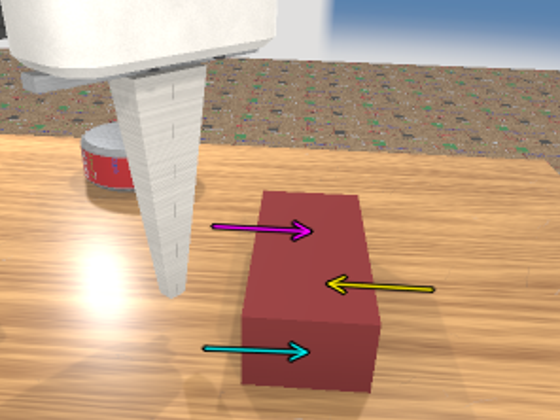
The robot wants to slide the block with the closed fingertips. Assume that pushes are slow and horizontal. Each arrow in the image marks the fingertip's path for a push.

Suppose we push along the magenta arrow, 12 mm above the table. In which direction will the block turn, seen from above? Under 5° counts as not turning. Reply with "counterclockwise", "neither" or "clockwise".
clockwise
